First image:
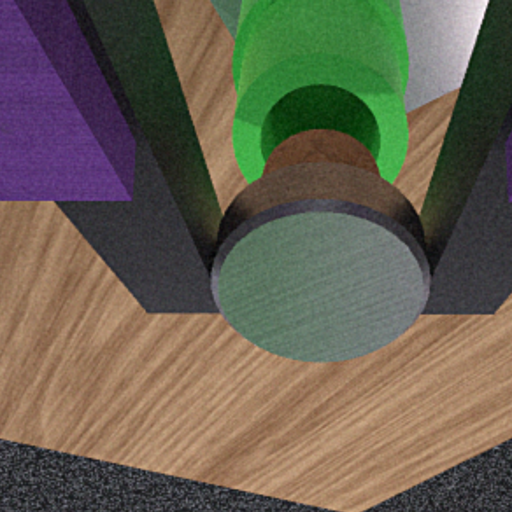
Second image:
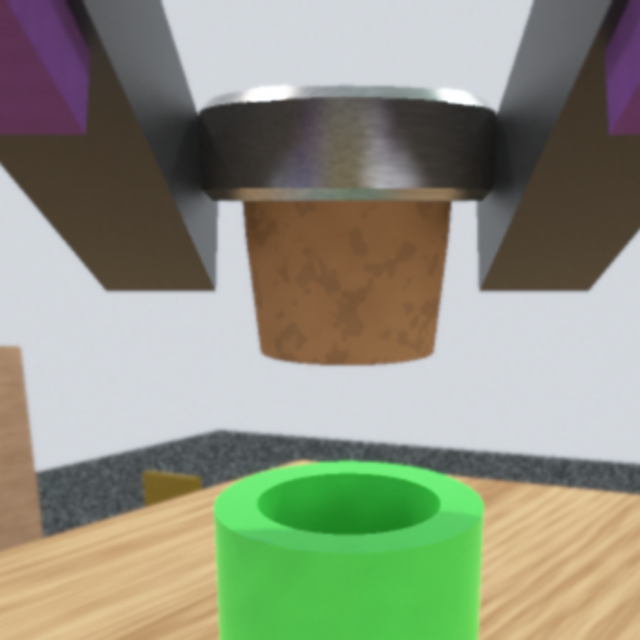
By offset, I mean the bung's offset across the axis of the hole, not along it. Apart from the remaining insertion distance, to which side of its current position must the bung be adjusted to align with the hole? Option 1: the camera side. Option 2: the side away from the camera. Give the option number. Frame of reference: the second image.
2

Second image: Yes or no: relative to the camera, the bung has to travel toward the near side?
No

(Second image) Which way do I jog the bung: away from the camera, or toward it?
away
